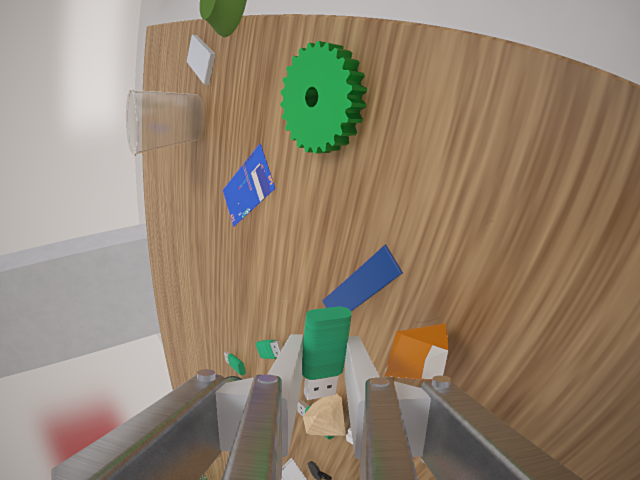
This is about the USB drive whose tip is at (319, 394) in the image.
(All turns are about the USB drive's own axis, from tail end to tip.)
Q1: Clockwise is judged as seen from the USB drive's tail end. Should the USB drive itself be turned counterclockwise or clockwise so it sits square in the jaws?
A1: clockwise
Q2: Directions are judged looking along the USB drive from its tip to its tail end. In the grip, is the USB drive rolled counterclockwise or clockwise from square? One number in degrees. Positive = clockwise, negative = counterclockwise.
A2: +20.3
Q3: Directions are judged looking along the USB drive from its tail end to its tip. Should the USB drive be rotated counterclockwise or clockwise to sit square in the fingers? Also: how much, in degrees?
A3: clockwise, 20.3 degrees
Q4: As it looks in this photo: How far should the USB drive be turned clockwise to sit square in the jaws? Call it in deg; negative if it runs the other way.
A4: +20.3
